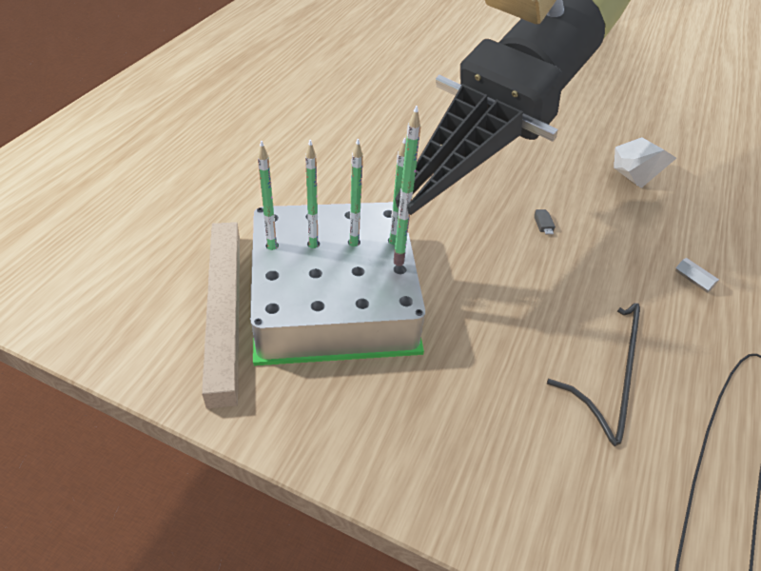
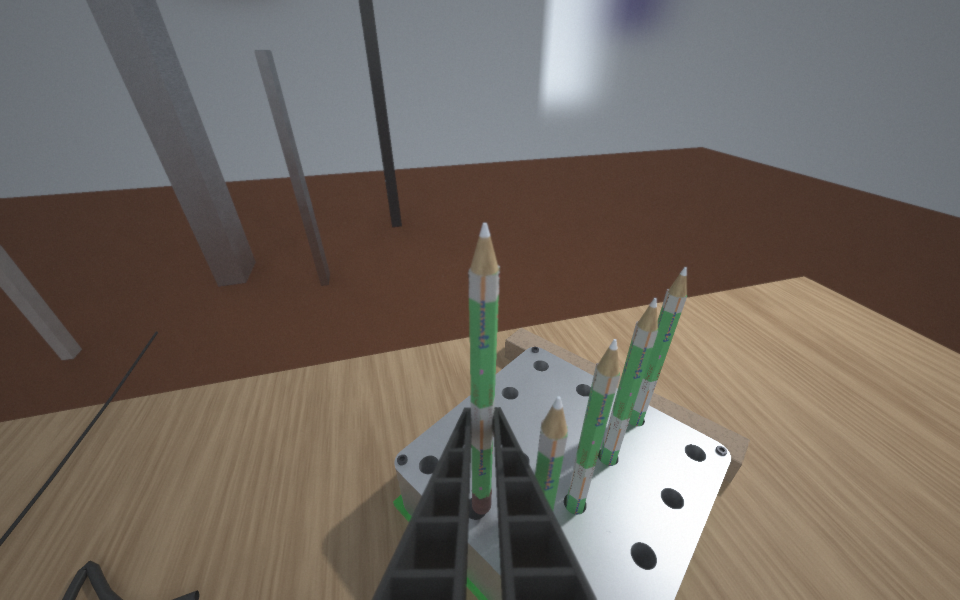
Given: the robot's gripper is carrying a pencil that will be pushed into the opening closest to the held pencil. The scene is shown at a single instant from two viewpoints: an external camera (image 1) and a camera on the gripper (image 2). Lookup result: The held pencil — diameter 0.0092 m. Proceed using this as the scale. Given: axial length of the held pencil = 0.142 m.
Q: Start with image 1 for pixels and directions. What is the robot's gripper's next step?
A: Move the pencil 2 mm right and 3 mm to the near side. Then push it straight in.
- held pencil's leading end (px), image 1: (398, 262)
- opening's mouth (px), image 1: (399, 269)
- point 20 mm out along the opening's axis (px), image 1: (401, 252)
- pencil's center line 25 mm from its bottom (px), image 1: (401, 240)
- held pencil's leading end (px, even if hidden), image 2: (481, 505)
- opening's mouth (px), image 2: (475, 508)
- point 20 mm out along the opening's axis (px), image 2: (475, 485)
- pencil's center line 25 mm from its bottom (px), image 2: (481, 476)
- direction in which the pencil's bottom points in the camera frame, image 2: [-0.01, 0.82, 0.57]
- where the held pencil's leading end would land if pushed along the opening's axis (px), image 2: (481, 510)
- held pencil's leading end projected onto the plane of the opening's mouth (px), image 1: (398, 266)
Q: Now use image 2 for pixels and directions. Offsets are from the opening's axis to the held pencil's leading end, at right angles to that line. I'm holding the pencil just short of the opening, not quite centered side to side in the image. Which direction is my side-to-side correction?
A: Leftward.
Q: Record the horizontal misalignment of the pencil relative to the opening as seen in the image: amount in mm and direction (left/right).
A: 3 mm right
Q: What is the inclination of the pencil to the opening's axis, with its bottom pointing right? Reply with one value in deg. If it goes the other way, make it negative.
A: -1
